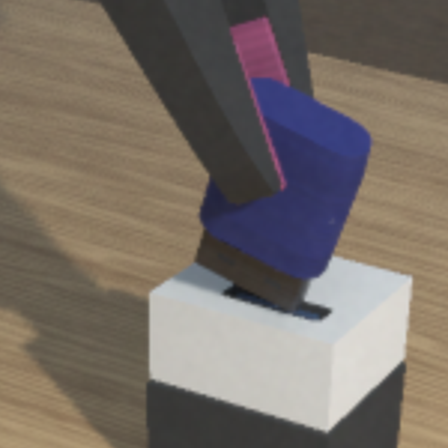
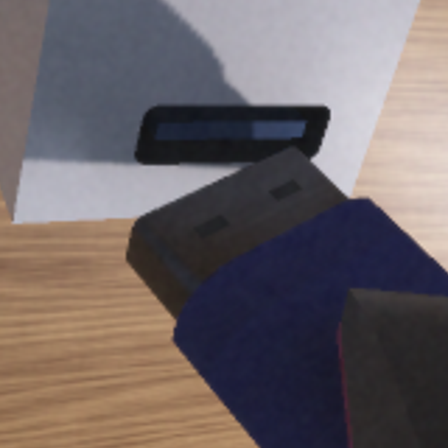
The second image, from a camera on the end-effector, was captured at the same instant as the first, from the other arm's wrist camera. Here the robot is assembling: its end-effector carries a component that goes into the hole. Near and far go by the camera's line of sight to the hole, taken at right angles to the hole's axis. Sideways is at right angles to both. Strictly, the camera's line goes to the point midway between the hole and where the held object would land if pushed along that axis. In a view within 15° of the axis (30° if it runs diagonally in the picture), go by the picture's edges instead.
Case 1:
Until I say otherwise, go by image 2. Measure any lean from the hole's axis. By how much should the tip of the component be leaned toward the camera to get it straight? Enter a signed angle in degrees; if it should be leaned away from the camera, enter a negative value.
-20°
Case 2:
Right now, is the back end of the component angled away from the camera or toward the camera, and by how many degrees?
Away from the camera, 20 degrees
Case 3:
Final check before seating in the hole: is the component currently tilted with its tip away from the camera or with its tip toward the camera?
It is tilted with its tip 20° toward the camera.
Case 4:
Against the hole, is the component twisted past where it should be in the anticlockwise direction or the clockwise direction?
anticlockwise
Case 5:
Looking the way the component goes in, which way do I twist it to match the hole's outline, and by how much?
Clockwise, 9°
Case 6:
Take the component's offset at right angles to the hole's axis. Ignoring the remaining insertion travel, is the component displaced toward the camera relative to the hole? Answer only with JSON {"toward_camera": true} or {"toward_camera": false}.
{"toward_camera": false}
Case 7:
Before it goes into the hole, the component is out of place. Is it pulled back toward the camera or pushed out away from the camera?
Pushed out
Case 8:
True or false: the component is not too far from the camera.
False
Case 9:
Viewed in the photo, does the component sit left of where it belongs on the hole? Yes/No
Yes
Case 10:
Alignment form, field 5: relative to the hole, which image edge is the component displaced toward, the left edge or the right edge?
Left edge
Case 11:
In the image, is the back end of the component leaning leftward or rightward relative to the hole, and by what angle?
Rightward, 9°
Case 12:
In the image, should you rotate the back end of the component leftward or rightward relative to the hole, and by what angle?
Leftward, 9°
